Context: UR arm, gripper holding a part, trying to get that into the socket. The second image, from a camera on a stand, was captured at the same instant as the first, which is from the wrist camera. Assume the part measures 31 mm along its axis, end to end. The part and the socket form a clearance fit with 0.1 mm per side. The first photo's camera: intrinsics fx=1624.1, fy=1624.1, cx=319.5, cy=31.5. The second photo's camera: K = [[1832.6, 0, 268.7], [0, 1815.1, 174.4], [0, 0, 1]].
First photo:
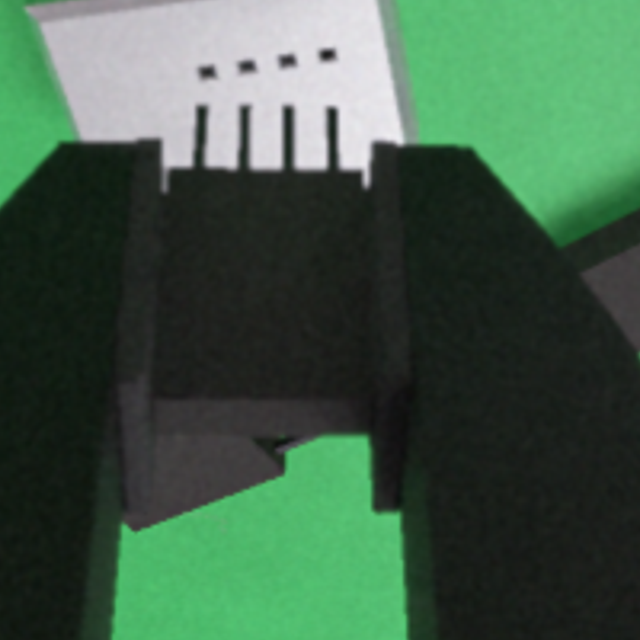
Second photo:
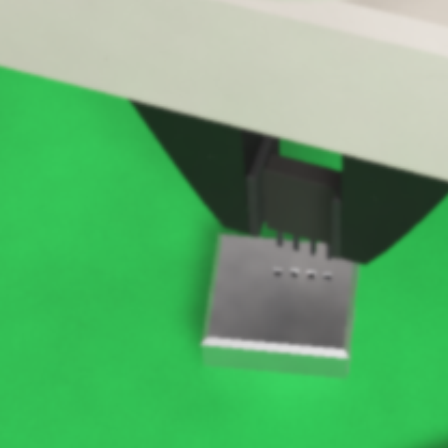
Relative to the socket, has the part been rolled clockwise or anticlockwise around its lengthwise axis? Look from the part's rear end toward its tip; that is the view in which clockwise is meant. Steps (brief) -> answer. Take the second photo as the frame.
Across its tip, its midline runs from (278, 244) to (331, 258)
Matched to the socket, that would run from (276, 248) to (332, 253)
So it's rolled about 12° clockwise
Answer: clockwise
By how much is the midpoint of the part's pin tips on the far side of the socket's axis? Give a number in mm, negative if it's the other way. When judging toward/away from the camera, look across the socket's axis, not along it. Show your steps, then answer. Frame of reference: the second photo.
The second photo: tip at (304, 251), socket at (302, 274)
The first photo: tip at (267, 109), socket at (267, 64)
Let g be the gap along the axis, d the offset away from the second photo's camera, and s the offset to the right in the second photo
s ≈ 0.5 mm
In the second photo it looks 4.8 mm out along the axis: 0.5 g + 0.87 d = 4.8
In the first photo it looks 3.6 mm out along the axis: 0.65 g - 0.72 d - 0.23 s = 3.6
Solving: g = 7.2 mm, d = 1.4 mm
Answer: 1.4
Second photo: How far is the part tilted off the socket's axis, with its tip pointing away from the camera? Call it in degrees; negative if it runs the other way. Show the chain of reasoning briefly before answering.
If it were straight, the part would be seen about 31° from end-on
It's seen about 31° from end-on
Its rear end leans 31 - 31 = 0°
Answer: 0
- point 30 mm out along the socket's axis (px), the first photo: (263, 340)
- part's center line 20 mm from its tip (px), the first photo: (264, 297)
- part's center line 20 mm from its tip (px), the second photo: (304, 199)
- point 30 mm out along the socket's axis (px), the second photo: (301, 198)
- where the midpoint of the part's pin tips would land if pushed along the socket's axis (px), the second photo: (304, 268)
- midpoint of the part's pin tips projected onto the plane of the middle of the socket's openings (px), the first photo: (267, 51)
